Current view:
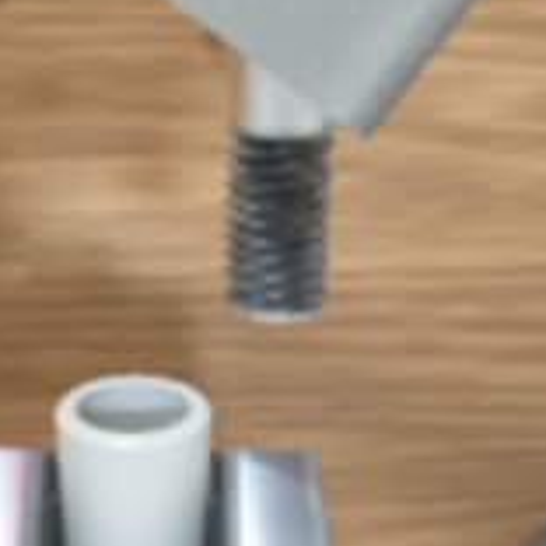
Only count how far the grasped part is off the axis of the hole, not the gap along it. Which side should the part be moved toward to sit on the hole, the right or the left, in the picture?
left
